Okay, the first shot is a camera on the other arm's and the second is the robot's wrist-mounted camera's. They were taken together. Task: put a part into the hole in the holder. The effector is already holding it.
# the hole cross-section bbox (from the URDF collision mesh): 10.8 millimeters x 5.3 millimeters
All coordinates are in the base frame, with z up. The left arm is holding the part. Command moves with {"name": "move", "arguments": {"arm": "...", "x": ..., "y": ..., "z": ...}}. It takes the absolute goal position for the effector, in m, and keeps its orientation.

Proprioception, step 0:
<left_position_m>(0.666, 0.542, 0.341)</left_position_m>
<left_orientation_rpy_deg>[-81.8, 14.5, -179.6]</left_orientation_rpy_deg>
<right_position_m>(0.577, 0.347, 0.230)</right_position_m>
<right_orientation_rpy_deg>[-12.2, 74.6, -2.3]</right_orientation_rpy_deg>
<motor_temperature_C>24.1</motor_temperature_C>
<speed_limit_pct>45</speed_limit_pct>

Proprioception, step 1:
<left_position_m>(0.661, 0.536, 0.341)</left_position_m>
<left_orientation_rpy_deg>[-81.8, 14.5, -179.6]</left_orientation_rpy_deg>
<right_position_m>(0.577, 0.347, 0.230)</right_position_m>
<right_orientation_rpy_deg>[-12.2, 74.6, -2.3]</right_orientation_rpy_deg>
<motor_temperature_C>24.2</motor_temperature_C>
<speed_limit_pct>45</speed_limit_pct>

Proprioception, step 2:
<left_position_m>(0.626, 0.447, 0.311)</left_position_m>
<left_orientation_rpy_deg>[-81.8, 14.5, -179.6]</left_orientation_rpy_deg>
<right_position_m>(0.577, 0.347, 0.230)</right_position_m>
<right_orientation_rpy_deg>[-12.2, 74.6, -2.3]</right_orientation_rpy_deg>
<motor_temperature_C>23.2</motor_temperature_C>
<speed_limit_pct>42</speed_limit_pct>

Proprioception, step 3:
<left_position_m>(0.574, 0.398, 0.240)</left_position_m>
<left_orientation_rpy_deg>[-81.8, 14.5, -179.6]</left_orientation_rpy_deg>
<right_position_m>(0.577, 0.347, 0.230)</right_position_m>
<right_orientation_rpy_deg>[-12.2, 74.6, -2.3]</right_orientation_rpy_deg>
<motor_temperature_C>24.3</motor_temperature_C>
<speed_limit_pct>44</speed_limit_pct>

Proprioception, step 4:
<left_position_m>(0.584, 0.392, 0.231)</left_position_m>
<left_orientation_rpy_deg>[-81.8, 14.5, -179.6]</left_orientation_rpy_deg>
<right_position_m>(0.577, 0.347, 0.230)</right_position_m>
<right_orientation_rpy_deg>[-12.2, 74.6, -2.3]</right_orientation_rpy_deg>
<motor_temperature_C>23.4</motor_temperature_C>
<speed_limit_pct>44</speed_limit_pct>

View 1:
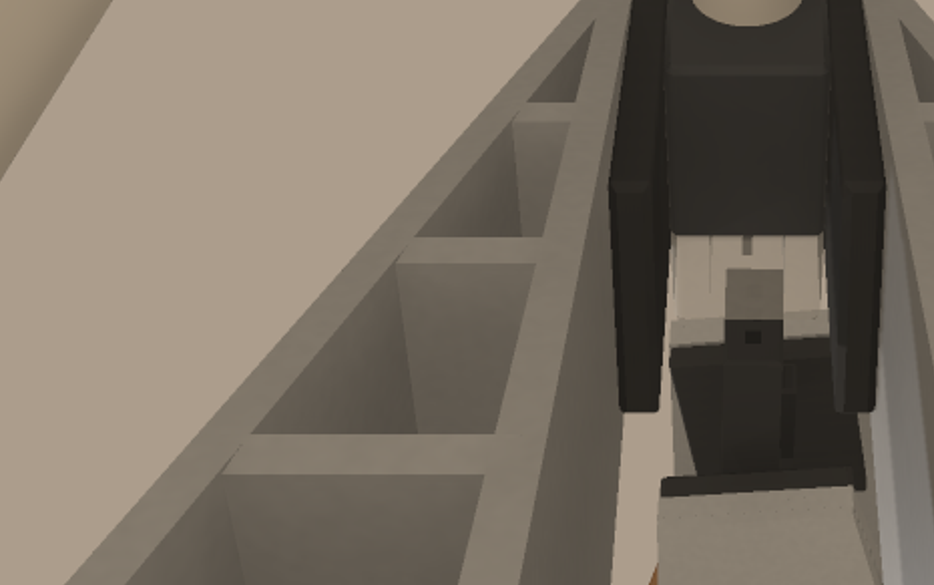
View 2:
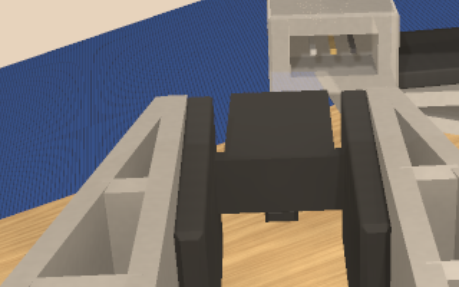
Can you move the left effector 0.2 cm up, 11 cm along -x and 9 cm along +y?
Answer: {"name": "move", "arguments": {"arm": "left", "x": 0.474, "y": 0.482, "z": 0.233}}
